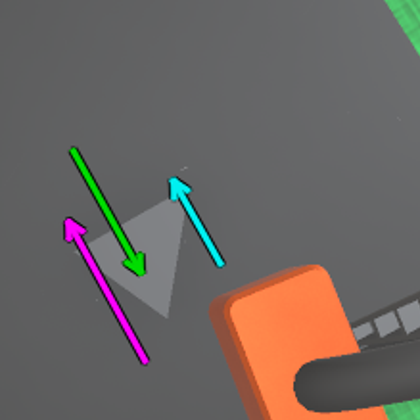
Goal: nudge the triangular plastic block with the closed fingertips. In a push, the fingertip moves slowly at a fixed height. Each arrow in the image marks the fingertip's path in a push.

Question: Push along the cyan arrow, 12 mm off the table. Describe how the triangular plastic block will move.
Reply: It slides, and turns counterclockwise by about 15° (seen from above).
